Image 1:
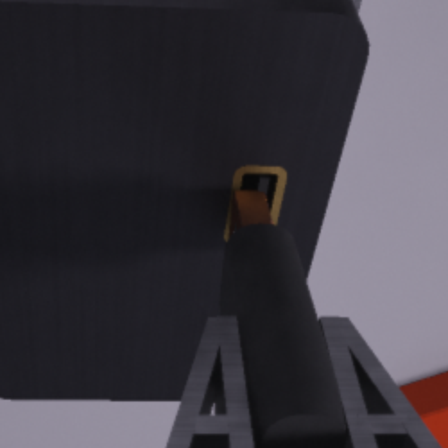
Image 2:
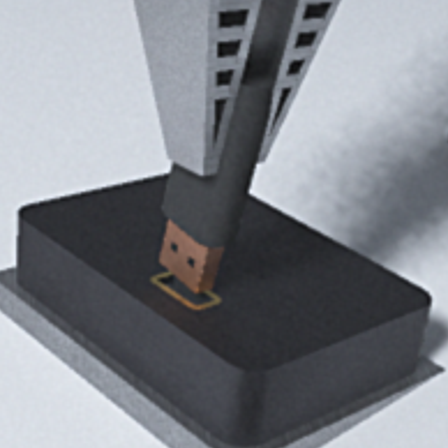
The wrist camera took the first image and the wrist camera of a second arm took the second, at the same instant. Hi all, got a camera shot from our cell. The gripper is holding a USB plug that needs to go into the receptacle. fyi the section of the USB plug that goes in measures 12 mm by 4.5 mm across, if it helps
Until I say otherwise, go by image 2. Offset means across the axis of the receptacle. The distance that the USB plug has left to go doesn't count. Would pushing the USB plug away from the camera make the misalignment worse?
Yes

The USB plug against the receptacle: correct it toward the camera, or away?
toward the camera

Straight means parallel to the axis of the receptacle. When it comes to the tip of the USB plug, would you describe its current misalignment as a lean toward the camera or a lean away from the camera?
Away

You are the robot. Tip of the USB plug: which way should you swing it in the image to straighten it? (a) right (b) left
a
